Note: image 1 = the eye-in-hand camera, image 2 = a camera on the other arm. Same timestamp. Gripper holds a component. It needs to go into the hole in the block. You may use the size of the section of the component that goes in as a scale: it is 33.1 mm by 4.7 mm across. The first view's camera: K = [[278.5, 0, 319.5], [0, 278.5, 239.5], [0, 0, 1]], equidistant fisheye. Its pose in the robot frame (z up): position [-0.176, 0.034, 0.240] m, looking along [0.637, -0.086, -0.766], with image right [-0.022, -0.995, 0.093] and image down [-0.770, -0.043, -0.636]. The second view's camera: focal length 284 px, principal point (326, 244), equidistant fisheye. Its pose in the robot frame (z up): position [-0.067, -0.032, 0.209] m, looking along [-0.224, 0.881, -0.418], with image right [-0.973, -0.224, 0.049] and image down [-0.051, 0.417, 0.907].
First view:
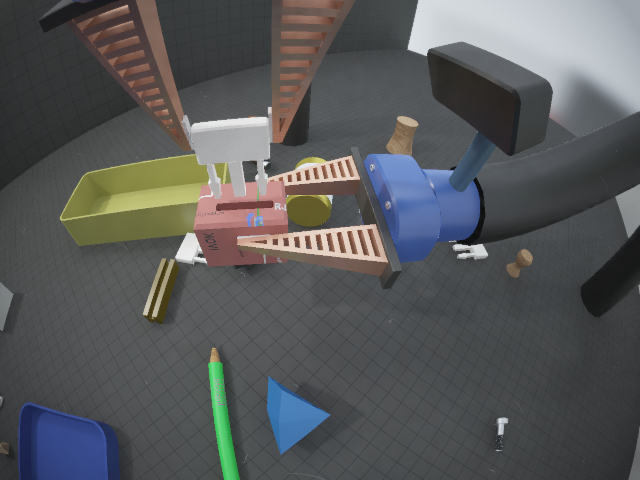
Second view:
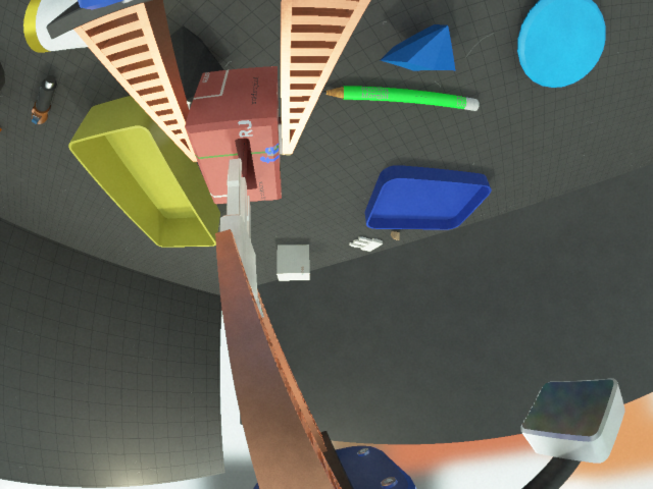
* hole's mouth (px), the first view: (244, 205)
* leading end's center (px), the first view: (240, 194)
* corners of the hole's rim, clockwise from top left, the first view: (216, 203), (273, 200), (273, 207), (215, 211)
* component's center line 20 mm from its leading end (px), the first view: (235, 168)
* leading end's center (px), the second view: (240, 181)
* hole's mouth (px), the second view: (247, 166)
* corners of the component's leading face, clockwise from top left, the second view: (229, 159), (240, 158), (250, 199), (240, 200)
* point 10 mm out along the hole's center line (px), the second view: (246, 184)
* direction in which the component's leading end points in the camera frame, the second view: [-0.14, -0.91, 0.38]
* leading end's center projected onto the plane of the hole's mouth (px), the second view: (241, 169)
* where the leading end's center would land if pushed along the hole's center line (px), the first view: (241, 202)
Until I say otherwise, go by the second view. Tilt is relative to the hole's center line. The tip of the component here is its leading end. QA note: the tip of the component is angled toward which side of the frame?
Left
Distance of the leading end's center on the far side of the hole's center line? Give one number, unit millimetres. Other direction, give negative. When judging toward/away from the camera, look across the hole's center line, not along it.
2
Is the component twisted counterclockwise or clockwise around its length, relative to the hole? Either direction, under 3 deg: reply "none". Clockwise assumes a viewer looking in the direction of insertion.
none
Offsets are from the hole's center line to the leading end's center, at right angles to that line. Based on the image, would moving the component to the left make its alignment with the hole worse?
Yes
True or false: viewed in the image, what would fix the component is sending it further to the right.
True
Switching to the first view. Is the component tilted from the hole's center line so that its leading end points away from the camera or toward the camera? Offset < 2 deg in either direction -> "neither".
neither
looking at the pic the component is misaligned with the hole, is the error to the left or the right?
to the left
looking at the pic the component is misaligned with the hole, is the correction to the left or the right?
to the right
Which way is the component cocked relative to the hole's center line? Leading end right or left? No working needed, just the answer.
right
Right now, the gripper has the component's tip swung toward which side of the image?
Right
